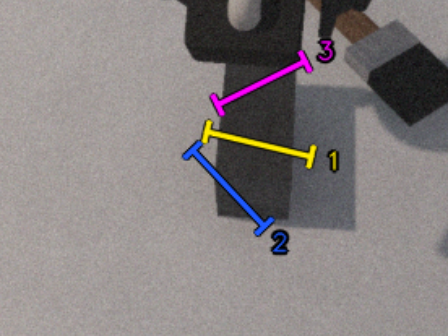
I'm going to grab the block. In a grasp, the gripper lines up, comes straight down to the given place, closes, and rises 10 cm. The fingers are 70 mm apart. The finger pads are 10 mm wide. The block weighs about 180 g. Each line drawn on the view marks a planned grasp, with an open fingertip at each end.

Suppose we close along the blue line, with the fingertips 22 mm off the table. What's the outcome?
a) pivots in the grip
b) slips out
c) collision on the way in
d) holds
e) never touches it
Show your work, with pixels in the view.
Open fingertips: [192, 150] and [264, 226]
Way in: clear.
The fingers overlap it by 25 mm from their tips.
They meet a corner or a slope.
That's too steep for friction to hold.
Answer: b
